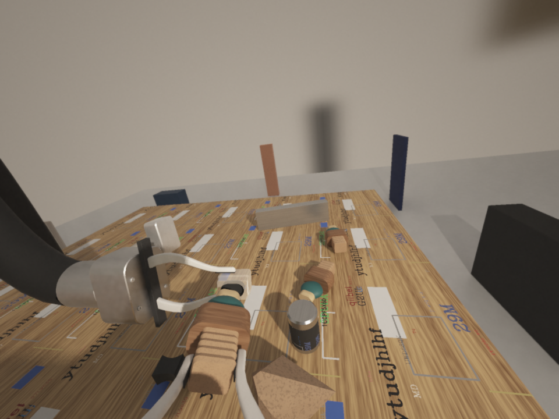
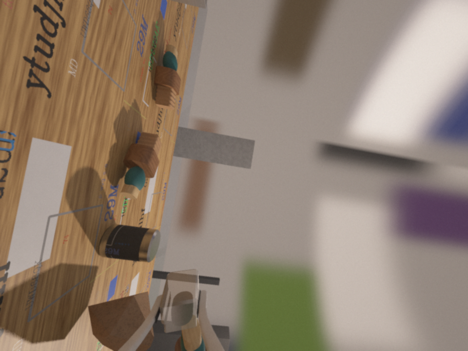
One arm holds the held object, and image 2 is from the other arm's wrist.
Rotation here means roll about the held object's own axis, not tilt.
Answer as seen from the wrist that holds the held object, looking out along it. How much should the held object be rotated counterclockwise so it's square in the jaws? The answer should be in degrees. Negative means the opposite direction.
16
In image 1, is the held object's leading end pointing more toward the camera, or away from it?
away
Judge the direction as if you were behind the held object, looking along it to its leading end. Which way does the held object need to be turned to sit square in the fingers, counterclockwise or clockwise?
counterclockwise
